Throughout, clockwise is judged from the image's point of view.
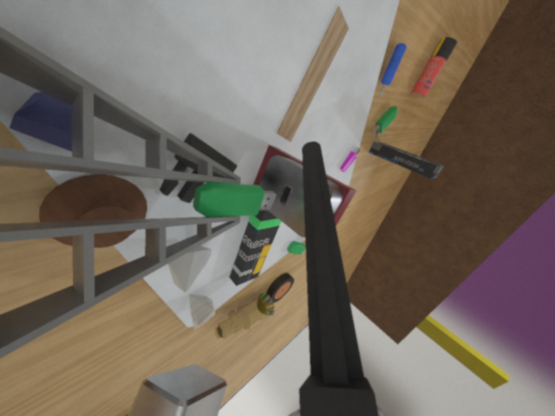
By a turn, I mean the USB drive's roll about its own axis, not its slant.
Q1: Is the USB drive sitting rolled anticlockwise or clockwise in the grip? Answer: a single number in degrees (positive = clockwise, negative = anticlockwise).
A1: 30
